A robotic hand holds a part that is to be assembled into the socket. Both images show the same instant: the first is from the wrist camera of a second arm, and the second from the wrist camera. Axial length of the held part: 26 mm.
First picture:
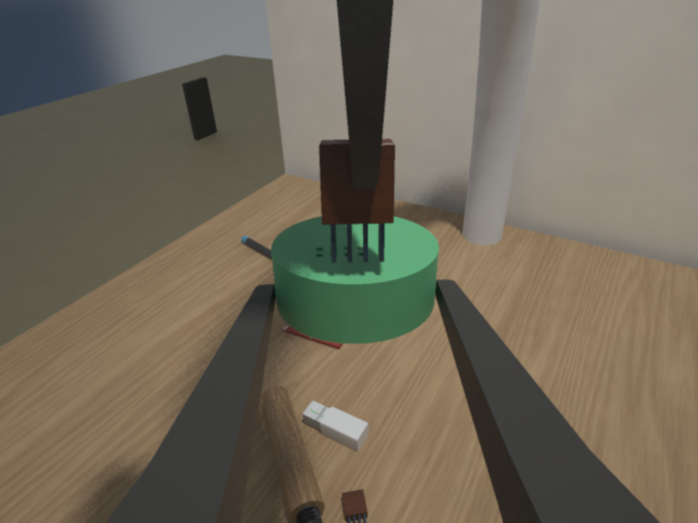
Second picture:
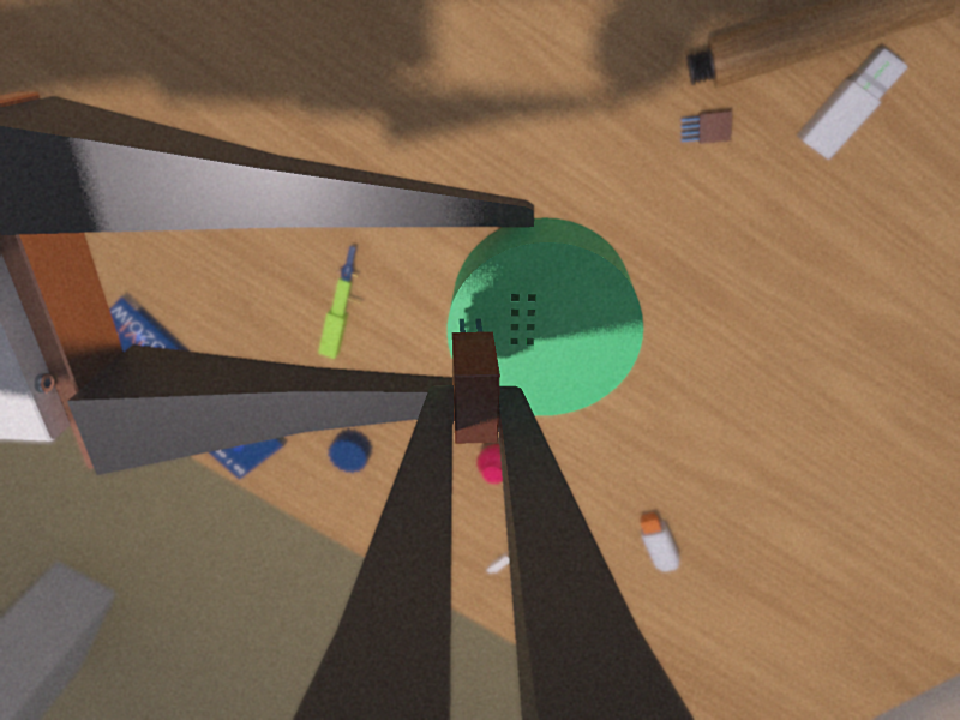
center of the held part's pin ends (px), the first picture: (357, 258)
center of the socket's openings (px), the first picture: (340, 251)
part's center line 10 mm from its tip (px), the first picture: (357, 215)
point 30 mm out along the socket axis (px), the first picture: (337, 127)
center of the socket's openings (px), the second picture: (522, 320)
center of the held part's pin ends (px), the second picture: (469, 342)
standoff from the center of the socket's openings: 3.5 mm
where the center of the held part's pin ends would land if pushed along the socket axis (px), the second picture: (470, 335)
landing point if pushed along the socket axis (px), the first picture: (357, 272)

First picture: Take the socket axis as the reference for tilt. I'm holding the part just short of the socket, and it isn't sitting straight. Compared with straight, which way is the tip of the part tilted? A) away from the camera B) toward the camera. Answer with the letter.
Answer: B

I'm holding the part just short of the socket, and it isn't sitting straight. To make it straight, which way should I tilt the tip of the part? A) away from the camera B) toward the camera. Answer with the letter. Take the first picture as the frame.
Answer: A

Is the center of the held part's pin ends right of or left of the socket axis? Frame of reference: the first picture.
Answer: right

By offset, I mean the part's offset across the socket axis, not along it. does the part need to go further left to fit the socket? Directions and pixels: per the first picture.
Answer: yes

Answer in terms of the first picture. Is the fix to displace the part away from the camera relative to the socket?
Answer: Yes

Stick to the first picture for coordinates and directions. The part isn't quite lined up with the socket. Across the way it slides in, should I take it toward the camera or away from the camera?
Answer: away
